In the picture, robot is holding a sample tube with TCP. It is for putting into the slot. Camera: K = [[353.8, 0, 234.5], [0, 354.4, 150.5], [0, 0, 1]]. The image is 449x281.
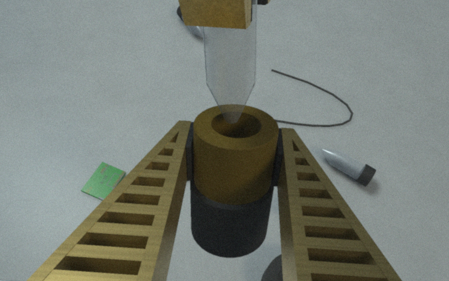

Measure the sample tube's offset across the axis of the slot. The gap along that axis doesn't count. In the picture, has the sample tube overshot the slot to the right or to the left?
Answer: It has overshot to the left.

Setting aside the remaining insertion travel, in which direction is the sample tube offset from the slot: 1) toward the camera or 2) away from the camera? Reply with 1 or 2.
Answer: 2

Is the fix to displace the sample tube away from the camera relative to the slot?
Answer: No

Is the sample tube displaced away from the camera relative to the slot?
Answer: Yes

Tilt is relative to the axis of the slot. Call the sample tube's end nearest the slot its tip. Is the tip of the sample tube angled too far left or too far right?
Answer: Too far right

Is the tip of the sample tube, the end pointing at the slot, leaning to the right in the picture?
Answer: Yes

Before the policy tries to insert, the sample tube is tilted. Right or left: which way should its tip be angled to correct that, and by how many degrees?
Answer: Left, 4 degrees
